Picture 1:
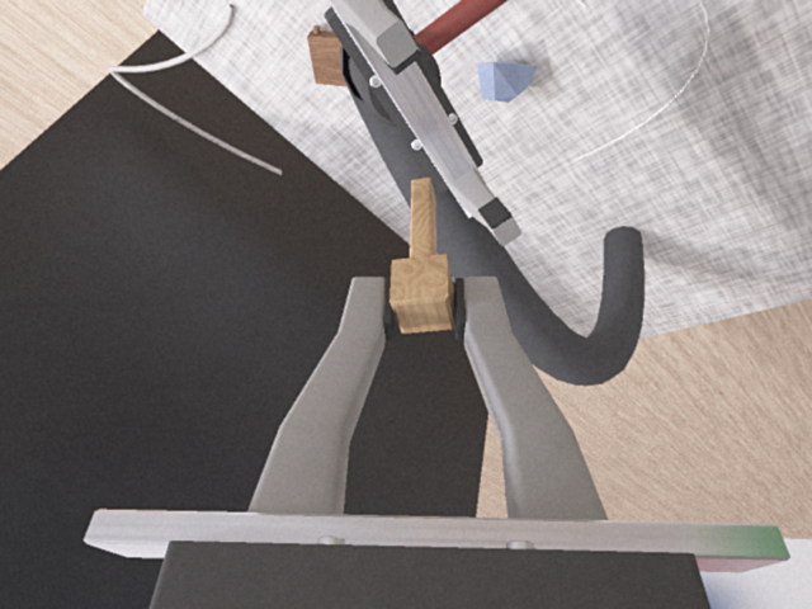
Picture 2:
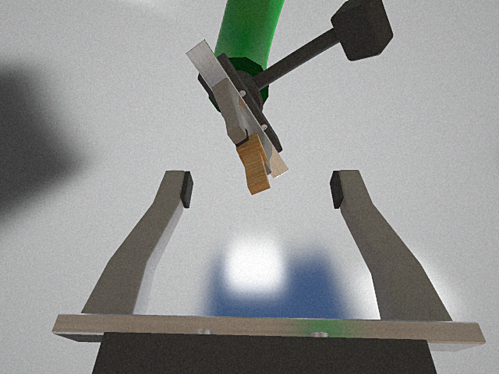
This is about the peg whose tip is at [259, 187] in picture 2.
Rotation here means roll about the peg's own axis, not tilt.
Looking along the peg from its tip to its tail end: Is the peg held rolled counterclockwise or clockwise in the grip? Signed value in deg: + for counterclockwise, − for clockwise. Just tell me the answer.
-10
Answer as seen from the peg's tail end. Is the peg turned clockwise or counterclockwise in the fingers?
counterclockwise
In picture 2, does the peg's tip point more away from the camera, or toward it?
toward
